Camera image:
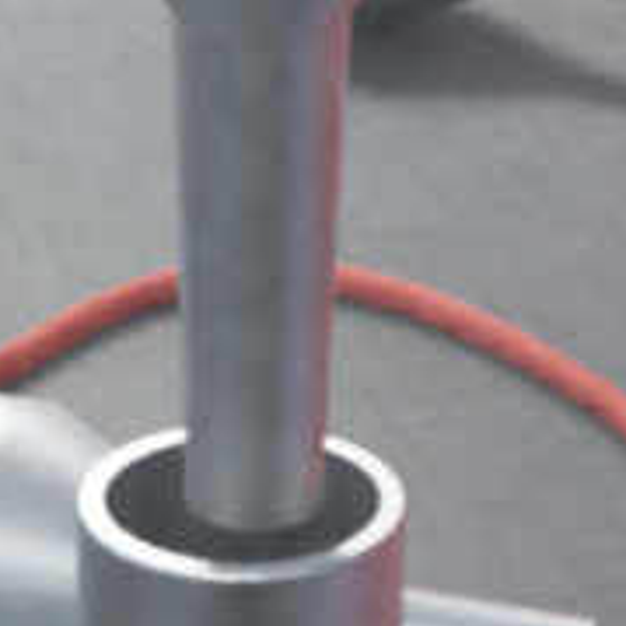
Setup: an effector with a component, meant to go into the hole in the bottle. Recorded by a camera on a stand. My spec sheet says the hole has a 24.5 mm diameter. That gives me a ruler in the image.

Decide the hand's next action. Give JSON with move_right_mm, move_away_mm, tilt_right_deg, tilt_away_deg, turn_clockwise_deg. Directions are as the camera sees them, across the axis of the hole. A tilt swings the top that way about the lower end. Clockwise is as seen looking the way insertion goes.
{"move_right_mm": -1.1, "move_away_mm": 0.6, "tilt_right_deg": 0, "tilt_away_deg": 0, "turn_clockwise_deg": 0}

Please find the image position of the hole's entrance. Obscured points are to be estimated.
(242, 496)

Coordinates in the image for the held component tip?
(254, 498)

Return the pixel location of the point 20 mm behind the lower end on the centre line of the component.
(257, 289)

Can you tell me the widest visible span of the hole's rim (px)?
280

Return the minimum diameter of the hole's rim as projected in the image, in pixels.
129

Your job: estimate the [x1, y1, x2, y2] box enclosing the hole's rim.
[102, 434, 381, 563]

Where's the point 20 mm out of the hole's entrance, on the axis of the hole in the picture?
(244, 288)

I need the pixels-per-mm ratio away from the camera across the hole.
5.3

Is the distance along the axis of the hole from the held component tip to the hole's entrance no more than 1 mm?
yes

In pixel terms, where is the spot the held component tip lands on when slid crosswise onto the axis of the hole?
(242, 495)

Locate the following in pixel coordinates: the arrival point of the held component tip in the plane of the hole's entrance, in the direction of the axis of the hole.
(254, 500)

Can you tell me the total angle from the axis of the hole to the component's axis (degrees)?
0
